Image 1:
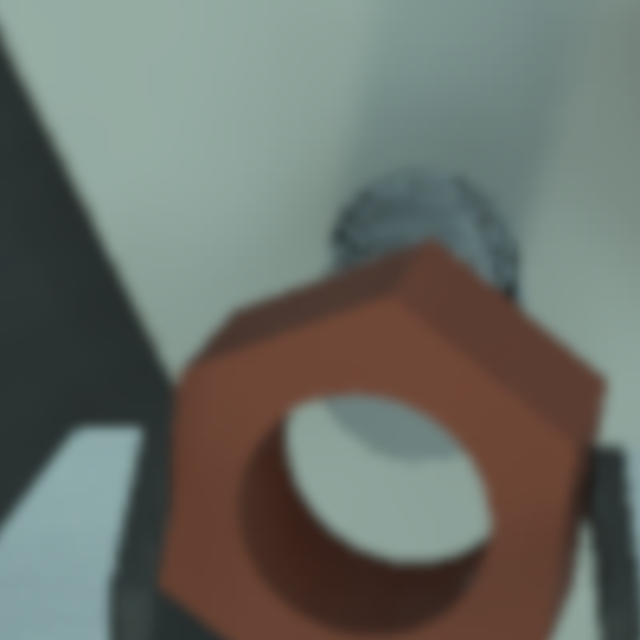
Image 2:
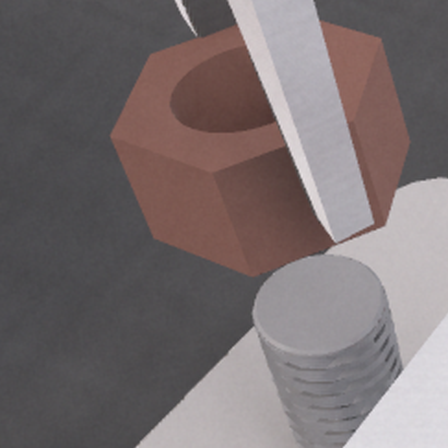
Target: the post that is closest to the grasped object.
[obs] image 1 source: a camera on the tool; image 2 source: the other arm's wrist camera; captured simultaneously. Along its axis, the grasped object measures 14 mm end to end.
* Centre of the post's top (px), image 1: (420, 364)
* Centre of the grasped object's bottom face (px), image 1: (406, 447)
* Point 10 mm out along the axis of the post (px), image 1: (420, 410)
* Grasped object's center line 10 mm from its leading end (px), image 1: (374, 498)
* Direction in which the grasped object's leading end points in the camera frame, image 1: [0.23, -0.44, 0.87]
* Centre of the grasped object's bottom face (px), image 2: (285, 191)
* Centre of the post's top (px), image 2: (318, 301)
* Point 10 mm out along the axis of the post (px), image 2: (302, 244)
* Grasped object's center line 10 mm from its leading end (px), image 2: (258, 115)
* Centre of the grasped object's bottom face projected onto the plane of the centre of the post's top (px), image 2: (315, 296)
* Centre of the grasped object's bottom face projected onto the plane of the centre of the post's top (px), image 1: (408, 363)

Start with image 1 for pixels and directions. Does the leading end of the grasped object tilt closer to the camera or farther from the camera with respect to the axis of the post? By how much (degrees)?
0 degrees

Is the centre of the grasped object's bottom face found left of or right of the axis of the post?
Left

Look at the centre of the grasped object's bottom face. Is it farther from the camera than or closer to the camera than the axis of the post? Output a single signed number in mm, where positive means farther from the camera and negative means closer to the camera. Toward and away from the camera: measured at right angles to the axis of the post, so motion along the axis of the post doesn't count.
0
